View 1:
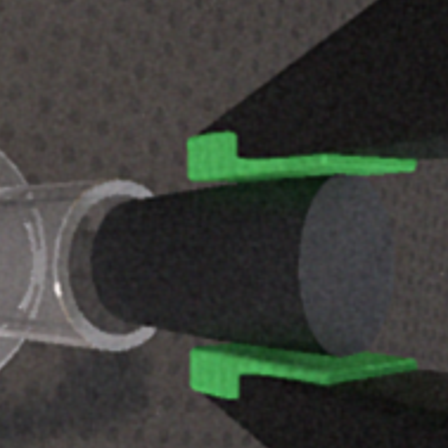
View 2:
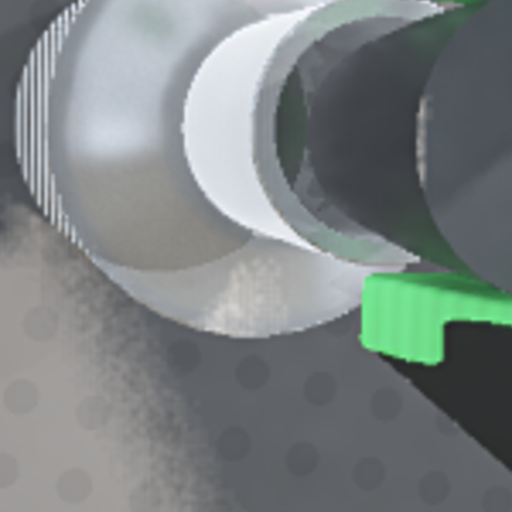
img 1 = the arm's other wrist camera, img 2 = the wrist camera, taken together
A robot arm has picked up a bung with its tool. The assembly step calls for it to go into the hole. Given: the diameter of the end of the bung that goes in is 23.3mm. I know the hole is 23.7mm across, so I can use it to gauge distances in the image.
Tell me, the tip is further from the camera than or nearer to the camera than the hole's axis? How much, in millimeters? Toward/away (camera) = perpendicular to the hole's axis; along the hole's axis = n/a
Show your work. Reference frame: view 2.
View 2: tip at [403, 135], hole at [384, 128]
View 1: tip at [137, 261], hole at [122, 264]
Let g be the gap along the axis, d the offset away from view 2's camera, and s the offset downward in view 2
s ≈ 0.6 mm
In view 2 it looks 1.9 mm out along the axis: 0.3 g + 0.95 d - 0.01 s = 1.9
In view 1 it looks 2.4 mm out along the axis: 0.69 g - 0.72 d - 0.04 s = 2.4
Solving: g = 4.2 mm, d = 0.7 mm
=> Further, 0.7 mm
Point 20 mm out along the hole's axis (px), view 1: [214, 266]
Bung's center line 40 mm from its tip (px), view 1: [349, 265]
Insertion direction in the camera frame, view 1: [-0.70, 0.00, 0.72]
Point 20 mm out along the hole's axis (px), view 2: [450, 130]
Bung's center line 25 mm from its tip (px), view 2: [495, 139]
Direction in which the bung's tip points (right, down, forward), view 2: [-0.23, 0.01, 0.97]
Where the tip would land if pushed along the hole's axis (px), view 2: [390, 135]
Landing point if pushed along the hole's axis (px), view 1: [119, 261]
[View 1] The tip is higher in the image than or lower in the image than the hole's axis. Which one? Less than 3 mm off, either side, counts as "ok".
ok
